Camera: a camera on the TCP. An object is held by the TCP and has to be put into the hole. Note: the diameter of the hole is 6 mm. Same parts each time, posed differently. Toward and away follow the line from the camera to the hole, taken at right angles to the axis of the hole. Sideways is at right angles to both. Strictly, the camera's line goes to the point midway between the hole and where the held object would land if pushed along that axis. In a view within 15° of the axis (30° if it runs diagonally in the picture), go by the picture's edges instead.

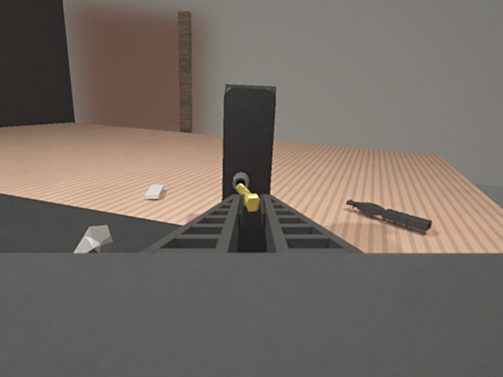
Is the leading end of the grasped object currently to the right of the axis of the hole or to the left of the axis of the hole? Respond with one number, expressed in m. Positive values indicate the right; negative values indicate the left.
0.001

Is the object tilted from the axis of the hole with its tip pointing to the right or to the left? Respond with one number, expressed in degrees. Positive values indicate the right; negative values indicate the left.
-15

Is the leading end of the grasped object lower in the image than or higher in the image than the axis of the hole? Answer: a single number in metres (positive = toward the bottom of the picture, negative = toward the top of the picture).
-0.004

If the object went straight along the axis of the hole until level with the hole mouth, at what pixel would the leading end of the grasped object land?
(241, 178)

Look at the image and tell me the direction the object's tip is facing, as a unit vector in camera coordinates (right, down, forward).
[-0.25, -0.28, 0.93]

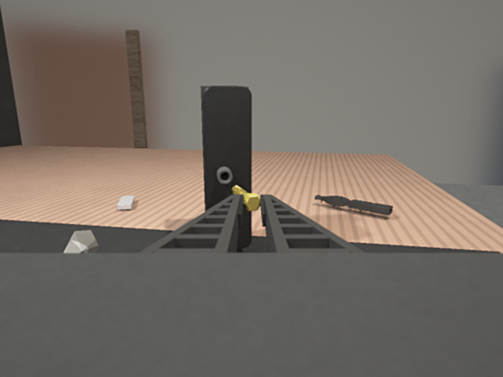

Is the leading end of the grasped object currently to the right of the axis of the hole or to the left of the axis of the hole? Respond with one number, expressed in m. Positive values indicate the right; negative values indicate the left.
0.004

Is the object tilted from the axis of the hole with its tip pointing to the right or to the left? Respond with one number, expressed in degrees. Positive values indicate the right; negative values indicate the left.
-12

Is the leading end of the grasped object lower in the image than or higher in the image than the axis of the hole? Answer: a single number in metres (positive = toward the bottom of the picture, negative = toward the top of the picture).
0.000

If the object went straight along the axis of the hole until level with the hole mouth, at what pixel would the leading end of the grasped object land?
(231, 177)

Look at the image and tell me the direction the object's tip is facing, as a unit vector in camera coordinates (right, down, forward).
[-0.34, -0.22, 0.91]

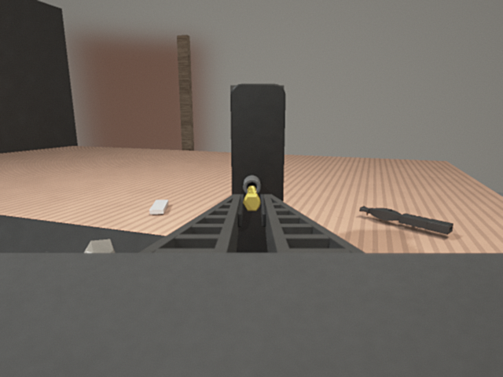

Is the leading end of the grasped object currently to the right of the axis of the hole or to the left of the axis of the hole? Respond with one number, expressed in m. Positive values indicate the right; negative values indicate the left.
0.000

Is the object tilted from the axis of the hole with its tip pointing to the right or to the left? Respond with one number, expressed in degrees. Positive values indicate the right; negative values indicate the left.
0

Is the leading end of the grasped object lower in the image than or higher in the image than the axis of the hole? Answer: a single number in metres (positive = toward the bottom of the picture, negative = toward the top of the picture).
0.000

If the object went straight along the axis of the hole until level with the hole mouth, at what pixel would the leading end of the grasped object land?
(251, 187)

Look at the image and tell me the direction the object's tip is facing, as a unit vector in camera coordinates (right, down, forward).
[0.00, -0.22, 0.98]

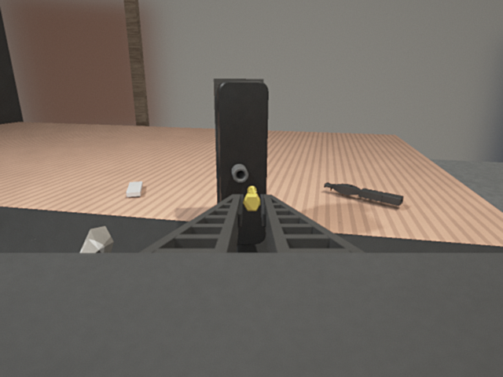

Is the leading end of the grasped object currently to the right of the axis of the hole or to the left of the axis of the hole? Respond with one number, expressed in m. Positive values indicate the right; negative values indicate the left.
0.003

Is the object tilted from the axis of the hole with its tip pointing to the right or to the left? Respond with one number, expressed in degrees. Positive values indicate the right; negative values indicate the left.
5

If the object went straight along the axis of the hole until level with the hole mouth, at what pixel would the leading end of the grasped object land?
(245, 175)

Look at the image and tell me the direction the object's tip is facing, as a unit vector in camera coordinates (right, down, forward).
[0.00, -0.22, 0.98]
